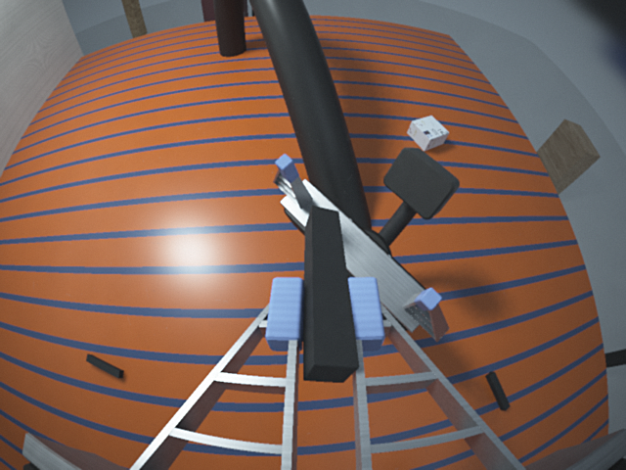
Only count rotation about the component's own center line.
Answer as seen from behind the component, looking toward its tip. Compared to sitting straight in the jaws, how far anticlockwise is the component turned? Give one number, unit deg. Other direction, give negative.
-17
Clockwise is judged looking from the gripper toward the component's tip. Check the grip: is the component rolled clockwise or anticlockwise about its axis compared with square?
clockwise
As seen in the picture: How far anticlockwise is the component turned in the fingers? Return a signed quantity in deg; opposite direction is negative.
-17
